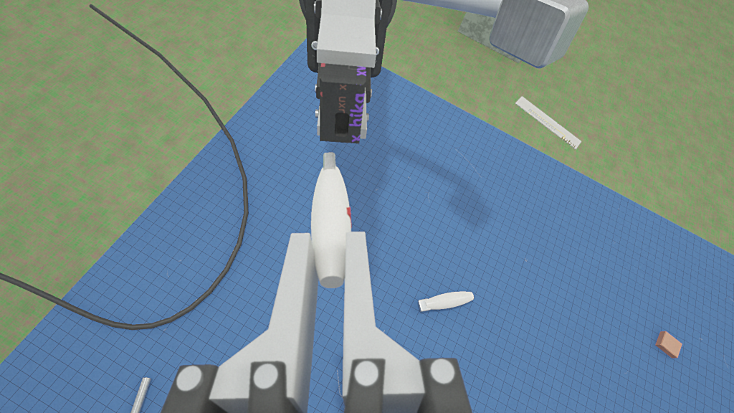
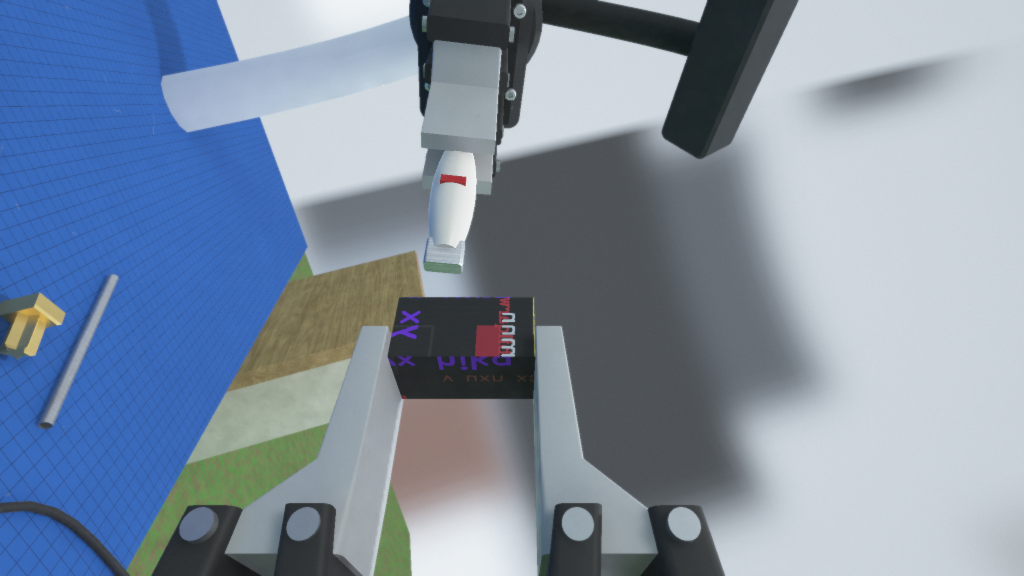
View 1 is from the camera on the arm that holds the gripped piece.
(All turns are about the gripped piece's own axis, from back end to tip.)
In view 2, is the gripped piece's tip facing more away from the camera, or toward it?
toward

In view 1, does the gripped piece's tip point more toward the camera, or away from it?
away

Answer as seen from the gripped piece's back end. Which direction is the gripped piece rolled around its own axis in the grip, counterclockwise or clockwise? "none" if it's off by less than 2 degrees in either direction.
none
